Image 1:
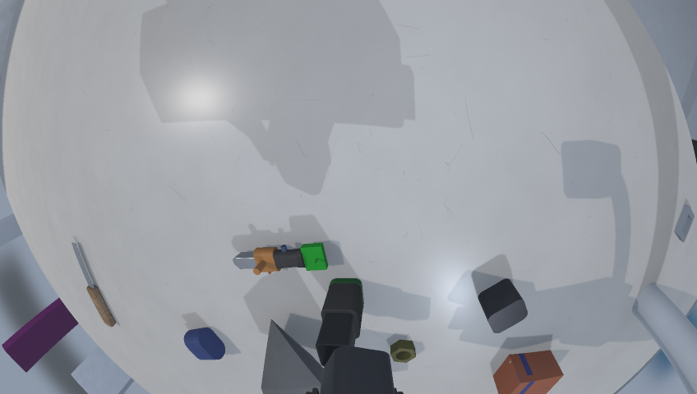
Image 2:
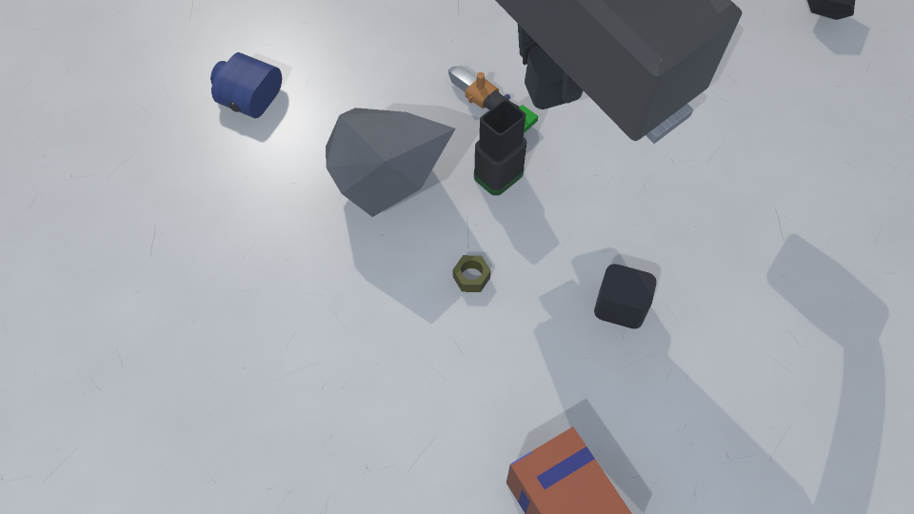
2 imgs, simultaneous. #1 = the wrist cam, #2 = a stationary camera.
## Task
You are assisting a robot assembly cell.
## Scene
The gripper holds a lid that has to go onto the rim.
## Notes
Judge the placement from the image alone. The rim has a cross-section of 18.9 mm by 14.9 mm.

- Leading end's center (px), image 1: (354, 365)
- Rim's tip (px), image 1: (333, 356)
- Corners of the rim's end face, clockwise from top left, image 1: (314, 343), (347, 344), (352, 368), (321, 366)
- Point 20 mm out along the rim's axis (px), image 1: (326, 392)
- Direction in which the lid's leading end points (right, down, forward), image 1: [0.00, -0.37, 0.93]
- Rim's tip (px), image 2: (502, 117)
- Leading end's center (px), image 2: (553, 87)
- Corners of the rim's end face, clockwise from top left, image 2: (477, 118), (505, 97), (527, 115), (499, 137)
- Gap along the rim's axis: 17.7 mm
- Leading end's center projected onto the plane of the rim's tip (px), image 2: (549, 111)
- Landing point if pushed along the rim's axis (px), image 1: (359, 331)
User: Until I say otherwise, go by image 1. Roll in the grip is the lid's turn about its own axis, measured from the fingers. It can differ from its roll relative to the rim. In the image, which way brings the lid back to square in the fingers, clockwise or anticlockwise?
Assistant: anticlockwise
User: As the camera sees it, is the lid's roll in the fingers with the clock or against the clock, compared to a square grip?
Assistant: with the clock
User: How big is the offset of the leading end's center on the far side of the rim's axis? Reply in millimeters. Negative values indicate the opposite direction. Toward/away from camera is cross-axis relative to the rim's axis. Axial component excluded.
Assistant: -20.9
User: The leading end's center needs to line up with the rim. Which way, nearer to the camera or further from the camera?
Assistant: Further
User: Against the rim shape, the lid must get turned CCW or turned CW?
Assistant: CCW
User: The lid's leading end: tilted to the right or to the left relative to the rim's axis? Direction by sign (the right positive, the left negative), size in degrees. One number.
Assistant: -7
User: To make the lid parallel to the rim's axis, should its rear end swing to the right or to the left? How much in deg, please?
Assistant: Left, 7°
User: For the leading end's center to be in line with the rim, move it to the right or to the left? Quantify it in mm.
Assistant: Left, 8.8 mm
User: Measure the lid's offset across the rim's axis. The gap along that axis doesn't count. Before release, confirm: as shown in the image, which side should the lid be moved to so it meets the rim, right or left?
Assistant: Left
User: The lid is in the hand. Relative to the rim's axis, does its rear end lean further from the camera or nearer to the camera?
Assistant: Further
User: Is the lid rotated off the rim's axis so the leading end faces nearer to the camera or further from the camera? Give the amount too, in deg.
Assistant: Nearer, 4°
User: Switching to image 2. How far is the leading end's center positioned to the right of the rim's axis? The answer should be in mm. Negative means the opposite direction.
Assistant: 21.8
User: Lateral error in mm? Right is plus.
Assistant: 21.8 mm
